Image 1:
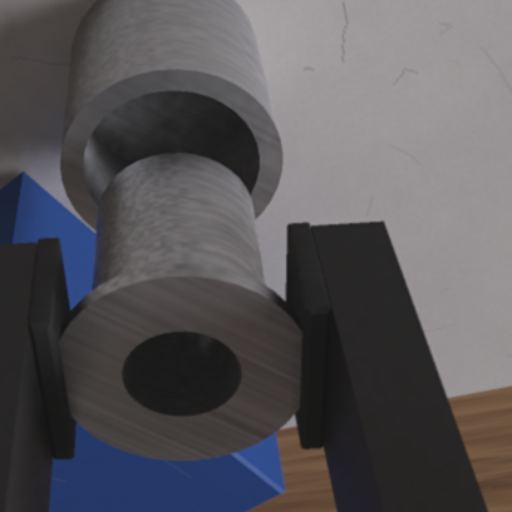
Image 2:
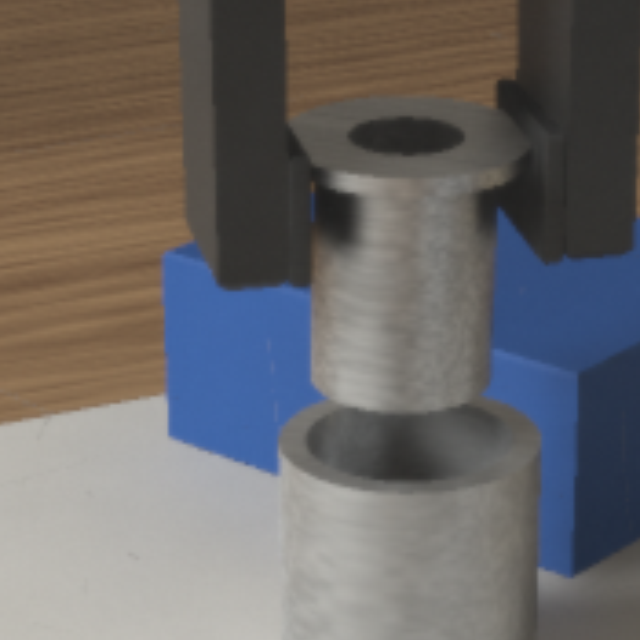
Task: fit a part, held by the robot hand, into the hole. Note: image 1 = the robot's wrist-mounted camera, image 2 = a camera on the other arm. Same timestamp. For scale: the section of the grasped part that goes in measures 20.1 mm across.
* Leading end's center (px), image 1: [175, 218]
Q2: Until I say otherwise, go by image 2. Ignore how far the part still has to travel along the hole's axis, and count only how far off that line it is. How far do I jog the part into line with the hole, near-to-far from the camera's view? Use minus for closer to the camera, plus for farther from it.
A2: -4 mm
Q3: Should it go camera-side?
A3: Yes.
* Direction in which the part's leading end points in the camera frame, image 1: [0.05, -0.57, 0.82]
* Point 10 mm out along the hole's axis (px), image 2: [409, 355]
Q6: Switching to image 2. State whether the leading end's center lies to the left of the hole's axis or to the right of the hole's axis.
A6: Left
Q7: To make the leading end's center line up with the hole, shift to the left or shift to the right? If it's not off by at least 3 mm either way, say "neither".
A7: neither
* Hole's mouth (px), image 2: [409, 438]
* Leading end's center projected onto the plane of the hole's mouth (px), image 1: [173, 192]
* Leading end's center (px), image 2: [400, 376]
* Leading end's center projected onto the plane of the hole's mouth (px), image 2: [400, 424]
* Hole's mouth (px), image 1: [170, 167]
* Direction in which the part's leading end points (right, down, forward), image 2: [0.01, 0.87, 0.49]
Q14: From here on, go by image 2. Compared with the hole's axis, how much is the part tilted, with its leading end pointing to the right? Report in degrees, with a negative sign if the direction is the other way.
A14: -1
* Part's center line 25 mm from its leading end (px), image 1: [180, 355]
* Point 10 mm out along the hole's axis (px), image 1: [174, 212]
